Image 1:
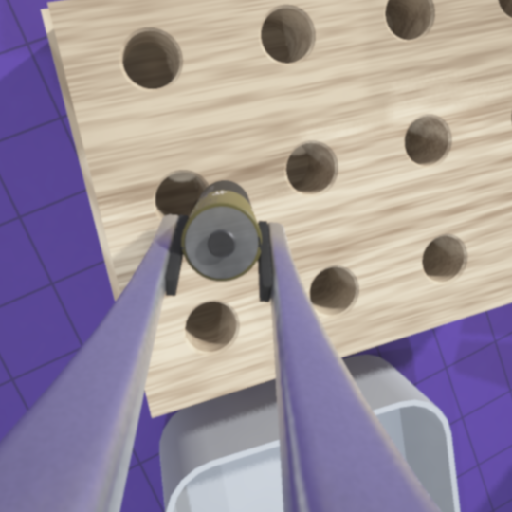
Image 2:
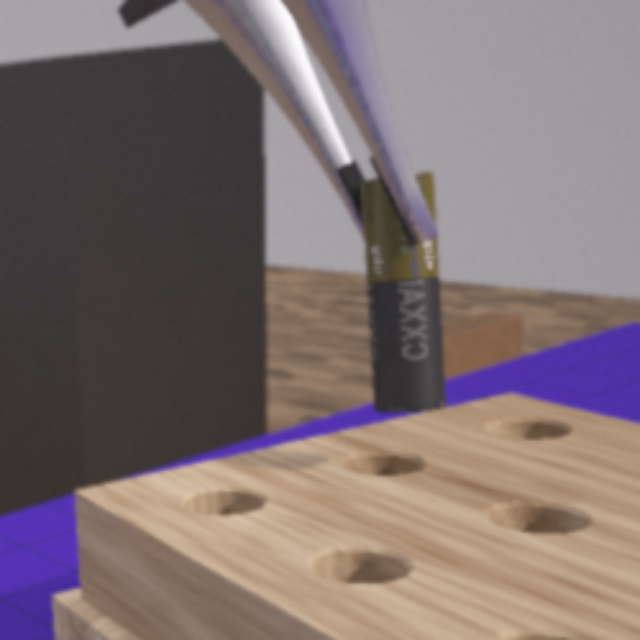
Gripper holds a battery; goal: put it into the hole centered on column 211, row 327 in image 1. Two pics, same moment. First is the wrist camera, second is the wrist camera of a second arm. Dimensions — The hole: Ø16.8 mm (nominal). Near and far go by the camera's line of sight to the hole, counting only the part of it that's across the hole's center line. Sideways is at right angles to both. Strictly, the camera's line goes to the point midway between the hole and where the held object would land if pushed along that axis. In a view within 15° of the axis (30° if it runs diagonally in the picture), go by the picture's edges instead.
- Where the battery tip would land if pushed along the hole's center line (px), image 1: [215, 197]
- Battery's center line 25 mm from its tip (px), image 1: [223, 219]
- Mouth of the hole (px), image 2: [223, 500]

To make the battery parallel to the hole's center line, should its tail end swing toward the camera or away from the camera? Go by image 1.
Away

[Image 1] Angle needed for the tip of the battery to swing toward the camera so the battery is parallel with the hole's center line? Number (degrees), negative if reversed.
7
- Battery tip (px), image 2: [410, 410]

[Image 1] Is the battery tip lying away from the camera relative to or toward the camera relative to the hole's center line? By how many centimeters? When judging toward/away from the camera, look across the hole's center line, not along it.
3.6 cm toward

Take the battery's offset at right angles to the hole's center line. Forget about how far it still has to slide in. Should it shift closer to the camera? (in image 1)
No
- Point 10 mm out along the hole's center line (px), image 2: [222, 456]
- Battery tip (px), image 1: [224, 205]
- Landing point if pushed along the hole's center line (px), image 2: [408, 475]

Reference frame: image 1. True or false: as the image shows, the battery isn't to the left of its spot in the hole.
True
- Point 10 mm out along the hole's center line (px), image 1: [217, 341]
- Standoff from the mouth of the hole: 1.5 cm
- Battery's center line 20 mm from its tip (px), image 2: [404, 318]

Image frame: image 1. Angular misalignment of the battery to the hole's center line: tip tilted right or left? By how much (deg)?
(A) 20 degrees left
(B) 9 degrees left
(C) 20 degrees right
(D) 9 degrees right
D

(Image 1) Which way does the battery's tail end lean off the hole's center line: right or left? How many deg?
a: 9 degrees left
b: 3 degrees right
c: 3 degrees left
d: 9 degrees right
a
